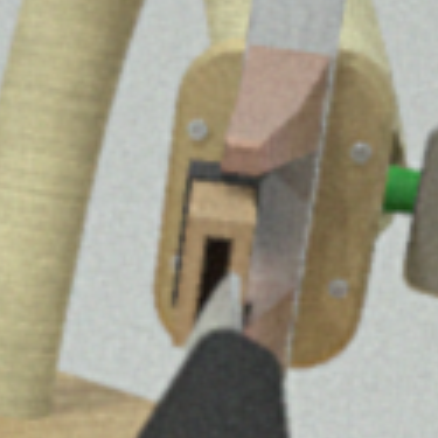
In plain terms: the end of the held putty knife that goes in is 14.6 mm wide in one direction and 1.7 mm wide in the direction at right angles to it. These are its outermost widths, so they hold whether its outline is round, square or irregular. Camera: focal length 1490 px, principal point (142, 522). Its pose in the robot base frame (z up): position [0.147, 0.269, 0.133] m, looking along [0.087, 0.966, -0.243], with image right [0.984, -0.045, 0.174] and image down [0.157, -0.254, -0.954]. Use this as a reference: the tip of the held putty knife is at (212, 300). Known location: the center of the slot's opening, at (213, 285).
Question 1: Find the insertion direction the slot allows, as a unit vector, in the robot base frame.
[0.08, 0.99, 0.13]
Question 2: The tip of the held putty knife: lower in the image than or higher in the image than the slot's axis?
higher
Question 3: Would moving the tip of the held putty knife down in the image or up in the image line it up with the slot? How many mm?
down, 3 mm
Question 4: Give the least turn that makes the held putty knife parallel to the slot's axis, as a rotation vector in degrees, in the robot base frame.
[0, 0, 0]
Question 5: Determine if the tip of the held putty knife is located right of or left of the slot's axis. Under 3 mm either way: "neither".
neither
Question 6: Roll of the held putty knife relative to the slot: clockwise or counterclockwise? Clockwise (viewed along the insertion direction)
clockwise
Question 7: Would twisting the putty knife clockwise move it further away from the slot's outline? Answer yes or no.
Yes
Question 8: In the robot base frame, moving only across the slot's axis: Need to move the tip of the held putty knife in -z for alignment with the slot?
yes
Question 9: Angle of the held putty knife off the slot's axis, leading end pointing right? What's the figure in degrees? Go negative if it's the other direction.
0
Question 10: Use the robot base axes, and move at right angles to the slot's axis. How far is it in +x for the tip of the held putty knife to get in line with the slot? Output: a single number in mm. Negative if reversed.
0
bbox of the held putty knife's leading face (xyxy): [199, 281, 226, 319]
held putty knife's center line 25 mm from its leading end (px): (210, 337)
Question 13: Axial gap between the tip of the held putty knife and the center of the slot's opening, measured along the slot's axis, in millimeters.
Unclear from nearly end-on: probably 10 to 40 mm. A look from the side would settle it.
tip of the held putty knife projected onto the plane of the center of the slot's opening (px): (214, 270)
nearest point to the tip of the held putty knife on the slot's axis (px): (211, 317)
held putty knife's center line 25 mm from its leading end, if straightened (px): (210, 337)
